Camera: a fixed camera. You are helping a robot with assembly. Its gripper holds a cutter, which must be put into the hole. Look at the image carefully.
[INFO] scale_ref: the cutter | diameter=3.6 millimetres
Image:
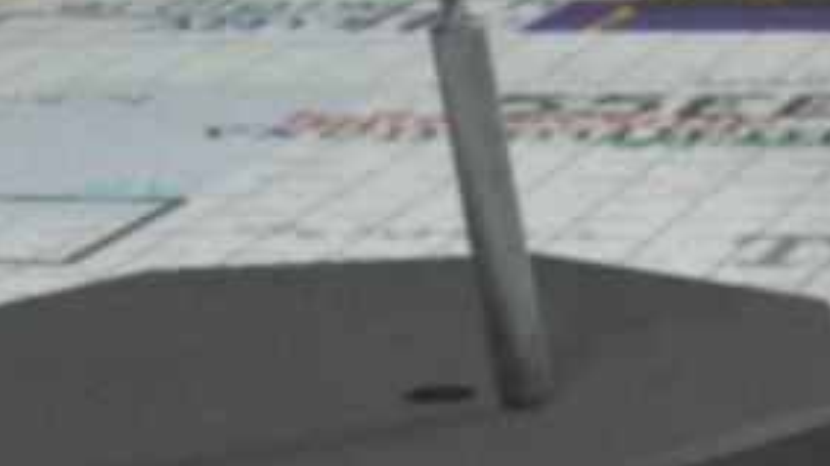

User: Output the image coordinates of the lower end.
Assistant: [527, 400]

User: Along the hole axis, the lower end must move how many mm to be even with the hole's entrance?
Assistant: 0.4 mm

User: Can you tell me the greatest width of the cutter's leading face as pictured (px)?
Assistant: 56 px

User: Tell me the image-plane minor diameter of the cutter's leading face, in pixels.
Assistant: 17 px

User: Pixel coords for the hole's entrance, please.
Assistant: [440, 394]

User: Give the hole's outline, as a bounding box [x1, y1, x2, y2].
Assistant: [402, 385, 477, 403]

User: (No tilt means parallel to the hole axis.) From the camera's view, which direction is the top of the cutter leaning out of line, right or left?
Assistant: Left

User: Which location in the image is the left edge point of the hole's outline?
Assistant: [402, 396]

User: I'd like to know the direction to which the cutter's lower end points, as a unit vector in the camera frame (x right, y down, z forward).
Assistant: [0.18, 0.91, 0.36]

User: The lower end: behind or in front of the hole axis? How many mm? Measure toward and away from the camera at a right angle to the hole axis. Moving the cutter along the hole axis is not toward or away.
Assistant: in front, 4.3 mm

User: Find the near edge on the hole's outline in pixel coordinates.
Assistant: [440, 403]

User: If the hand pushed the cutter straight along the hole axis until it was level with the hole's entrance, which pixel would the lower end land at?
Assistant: [527, 406]

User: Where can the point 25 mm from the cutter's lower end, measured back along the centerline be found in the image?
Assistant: [454, 15]

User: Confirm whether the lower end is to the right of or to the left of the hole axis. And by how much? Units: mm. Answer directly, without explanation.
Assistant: right, 5.5 mm

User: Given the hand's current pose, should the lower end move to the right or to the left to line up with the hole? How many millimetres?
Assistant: left, 5.5 mm
